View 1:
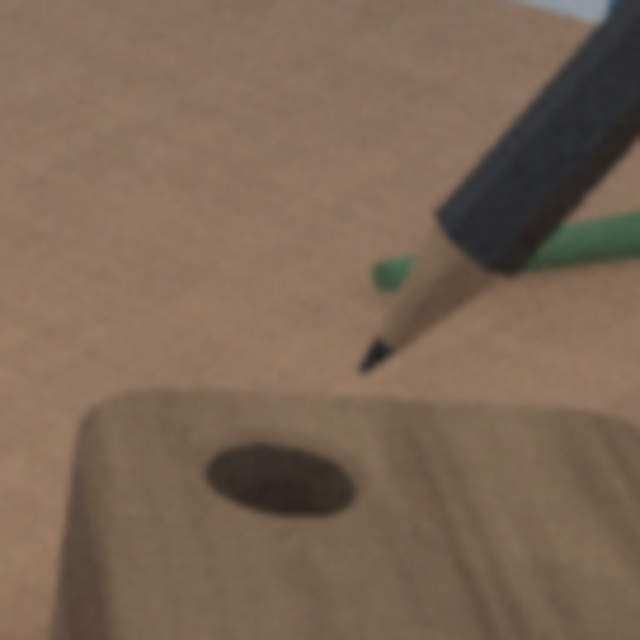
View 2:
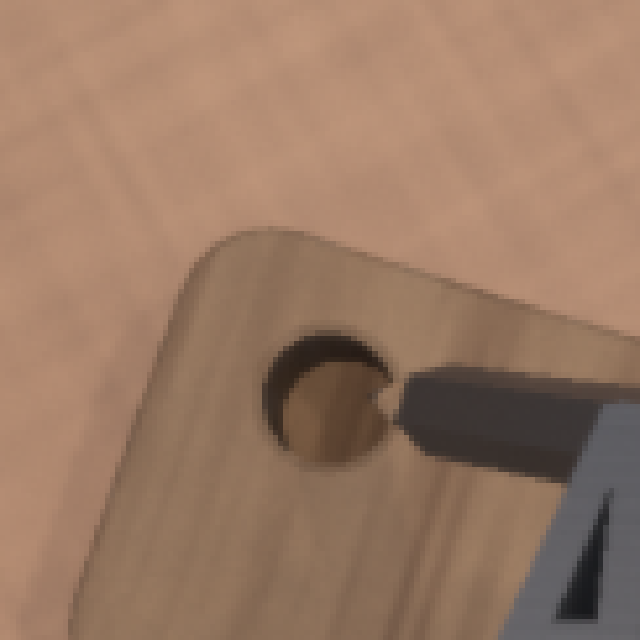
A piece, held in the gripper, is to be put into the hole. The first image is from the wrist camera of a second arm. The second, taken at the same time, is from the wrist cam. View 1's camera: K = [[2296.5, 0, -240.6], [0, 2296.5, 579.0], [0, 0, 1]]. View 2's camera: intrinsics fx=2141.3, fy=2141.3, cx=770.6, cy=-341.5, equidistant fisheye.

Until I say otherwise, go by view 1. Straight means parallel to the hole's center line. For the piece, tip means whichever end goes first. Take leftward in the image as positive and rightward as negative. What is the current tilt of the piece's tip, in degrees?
28°

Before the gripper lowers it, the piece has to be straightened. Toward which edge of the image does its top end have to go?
Left
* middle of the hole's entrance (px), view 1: [282, 471]
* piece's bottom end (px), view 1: [361, 371]
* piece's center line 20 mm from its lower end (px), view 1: [494, 222]
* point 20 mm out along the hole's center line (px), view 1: [315, 301]
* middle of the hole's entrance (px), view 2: [328, 397]
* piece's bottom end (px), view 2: [373, 398]
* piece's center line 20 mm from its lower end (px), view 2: [449, 411]
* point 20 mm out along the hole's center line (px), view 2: [313, 375]
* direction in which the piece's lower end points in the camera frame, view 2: [-0.56, 0.23, 0.80]
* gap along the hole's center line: 1.21 cm
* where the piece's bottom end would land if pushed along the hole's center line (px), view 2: [379, 410]
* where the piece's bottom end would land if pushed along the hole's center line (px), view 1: [340, 472]
